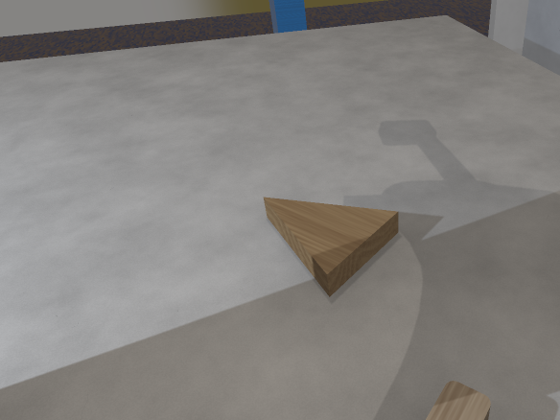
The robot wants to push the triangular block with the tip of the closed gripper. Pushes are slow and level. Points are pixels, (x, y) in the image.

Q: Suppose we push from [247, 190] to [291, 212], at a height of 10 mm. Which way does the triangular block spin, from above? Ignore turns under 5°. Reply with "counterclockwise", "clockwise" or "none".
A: counterclockwise
